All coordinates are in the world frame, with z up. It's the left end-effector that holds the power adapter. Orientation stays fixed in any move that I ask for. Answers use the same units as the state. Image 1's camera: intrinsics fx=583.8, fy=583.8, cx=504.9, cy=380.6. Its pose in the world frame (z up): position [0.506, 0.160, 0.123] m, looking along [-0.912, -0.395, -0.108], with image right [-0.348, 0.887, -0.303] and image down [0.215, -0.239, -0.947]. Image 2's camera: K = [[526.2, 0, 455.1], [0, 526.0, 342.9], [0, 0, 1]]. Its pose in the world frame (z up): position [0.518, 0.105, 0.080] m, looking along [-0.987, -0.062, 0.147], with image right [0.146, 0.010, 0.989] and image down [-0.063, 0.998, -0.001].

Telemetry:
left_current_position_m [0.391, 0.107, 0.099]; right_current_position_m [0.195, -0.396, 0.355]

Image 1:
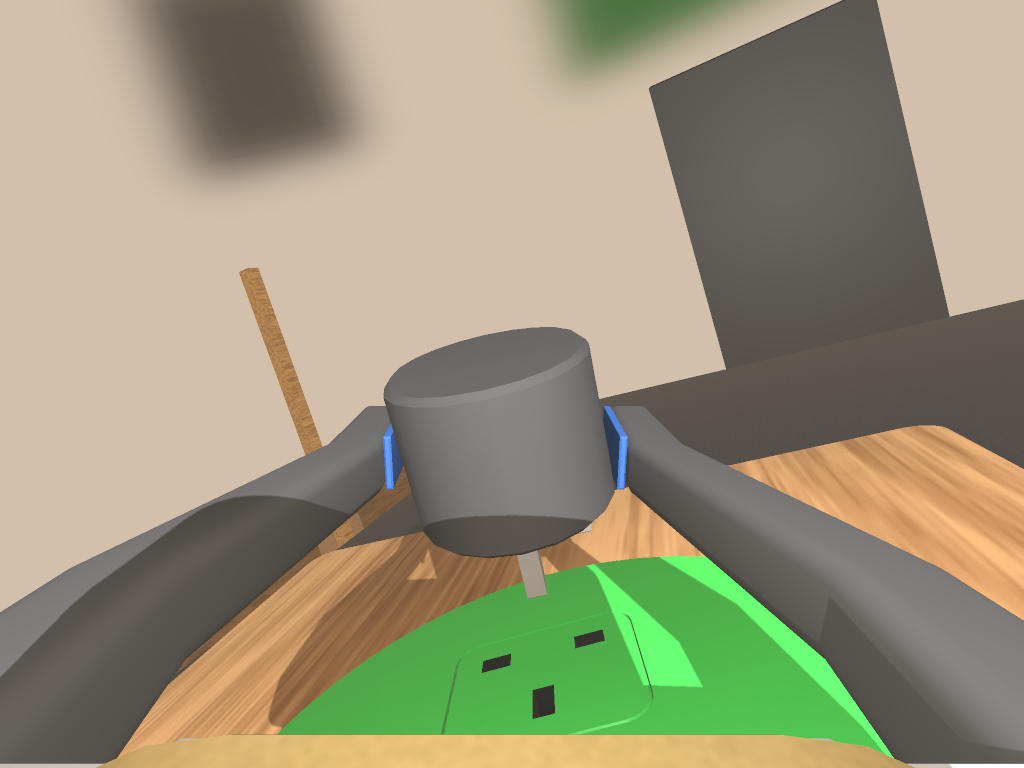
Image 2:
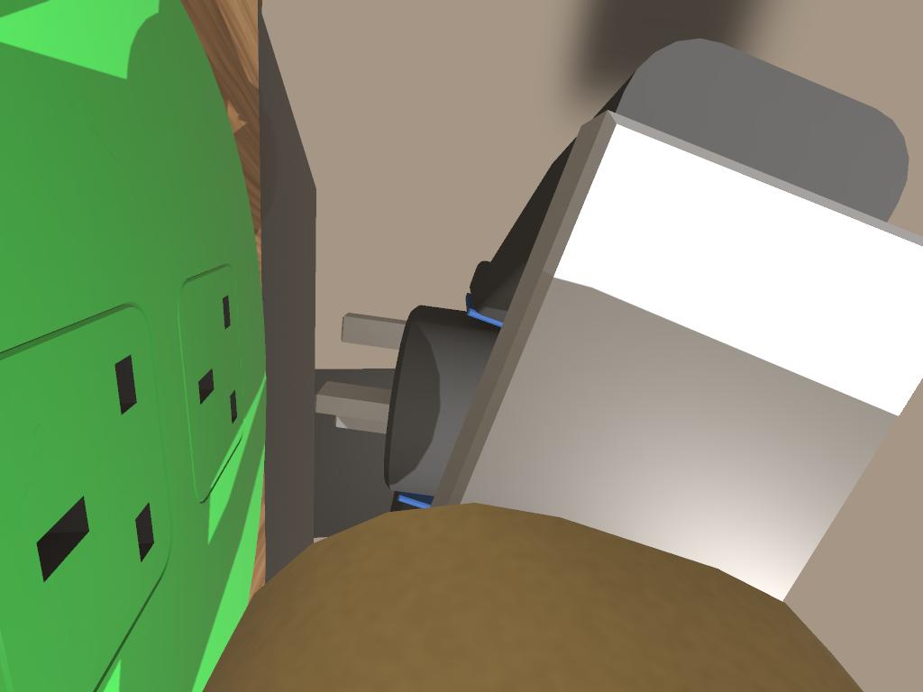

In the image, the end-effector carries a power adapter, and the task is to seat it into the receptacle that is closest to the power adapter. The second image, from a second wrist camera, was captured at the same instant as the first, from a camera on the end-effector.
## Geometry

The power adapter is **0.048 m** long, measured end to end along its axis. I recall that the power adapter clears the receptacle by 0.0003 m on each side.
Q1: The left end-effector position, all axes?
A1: [0.391, 0.107, 0.099]

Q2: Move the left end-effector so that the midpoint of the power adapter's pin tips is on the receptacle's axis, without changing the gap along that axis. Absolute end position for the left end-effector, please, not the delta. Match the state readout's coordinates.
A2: [0.399, 0.105, 0.099]

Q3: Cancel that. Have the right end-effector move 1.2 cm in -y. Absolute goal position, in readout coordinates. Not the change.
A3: [0.195, -0.408, 0.355]
